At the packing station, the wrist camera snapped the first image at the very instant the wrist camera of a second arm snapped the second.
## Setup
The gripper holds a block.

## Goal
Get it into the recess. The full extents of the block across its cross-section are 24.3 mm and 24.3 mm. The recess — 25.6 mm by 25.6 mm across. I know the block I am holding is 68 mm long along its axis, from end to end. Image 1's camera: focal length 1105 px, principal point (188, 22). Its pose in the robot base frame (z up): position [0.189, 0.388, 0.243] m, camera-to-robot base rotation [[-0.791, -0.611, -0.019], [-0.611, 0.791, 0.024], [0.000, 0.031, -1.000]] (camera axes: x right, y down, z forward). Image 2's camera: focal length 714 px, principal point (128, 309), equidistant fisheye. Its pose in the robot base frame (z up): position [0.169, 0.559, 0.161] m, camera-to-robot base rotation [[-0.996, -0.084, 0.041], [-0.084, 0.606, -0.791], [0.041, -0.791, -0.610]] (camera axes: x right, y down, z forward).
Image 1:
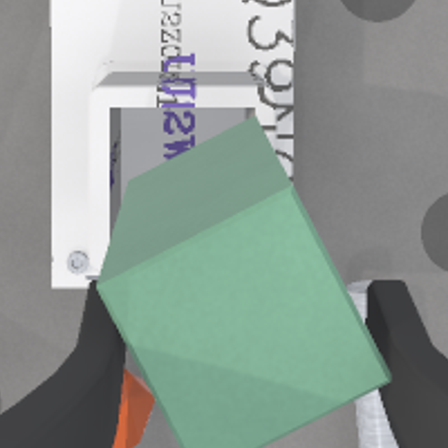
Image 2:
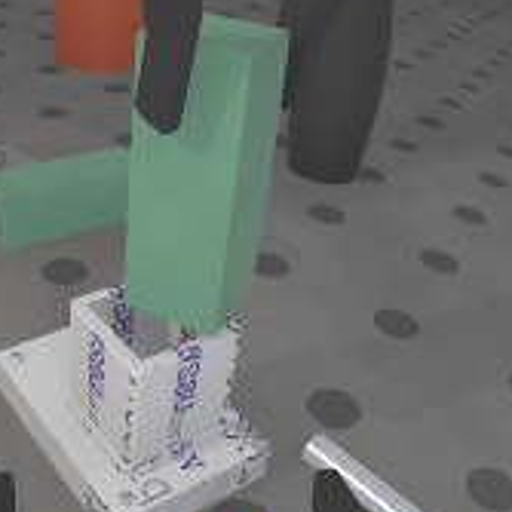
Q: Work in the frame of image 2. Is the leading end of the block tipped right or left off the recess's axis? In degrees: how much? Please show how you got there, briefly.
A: Leading end at (189, 296)
50 mm back along its center line: (209, 109)
If it were straight, that would be at (209, 109)
The difference has a component of 0.0 px left
At about 4.65 px/mm, that's 0.0 / 4.65 = 0.0 mm
Its rear end leans asin(0.0 / 50) = 0° that way
Answer: 0°

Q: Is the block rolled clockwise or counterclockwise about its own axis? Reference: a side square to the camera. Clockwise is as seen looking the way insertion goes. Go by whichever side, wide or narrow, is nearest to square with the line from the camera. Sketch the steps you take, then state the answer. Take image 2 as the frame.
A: Across its leading end, its midline runs from (149, 281) to (231, 311)
Square to the camera, that would run from (144, 291) to (234, 301)
So it's rolled about 22° clockwise
Answer: clockwise

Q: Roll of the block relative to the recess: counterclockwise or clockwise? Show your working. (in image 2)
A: Across its leading end, its midline runs from (149, 281) to (231, 311)
Matched to the recess, that would run from (163, 273) to (217, 321)
So it's rolled about 27° counterclockwise
Answer: counterclockwise

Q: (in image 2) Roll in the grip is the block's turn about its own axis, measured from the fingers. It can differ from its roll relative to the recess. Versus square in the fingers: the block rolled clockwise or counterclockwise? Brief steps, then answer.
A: Across its leading end, its midline runs from (149, 281) to (231, 311)
Square in the fingers, that would run from (163, 273) to (217, 321)
So it's rolled about 27° counterclockwise
Answer: counterclockwise

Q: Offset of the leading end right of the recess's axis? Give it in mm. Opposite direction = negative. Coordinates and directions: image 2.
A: +8.3

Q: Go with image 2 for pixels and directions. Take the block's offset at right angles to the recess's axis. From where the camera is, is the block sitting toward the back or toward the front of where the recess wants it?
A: back
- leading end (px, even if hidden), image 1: (224, 210)
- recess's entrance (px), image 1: (182, 179)
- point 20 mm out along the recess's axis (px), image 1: (181, 201)
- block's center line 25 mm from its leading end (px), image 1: (230, 244)
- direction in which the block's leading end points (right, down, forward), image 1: [0.00, -0.03, 1.00]
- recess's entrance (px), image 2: (154, 315)
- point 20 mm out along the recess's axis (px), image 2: (160, 249)
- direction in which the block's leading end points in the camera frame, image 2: [-0.04, 0.79, 0.61]
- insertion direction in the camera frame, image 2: [-0.04, 0.79, 0.61]
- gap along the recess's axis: 6.0 mm
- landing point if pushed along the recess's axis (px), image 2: (187, 315)
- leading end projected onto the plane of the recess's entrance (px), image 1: (223, 203)
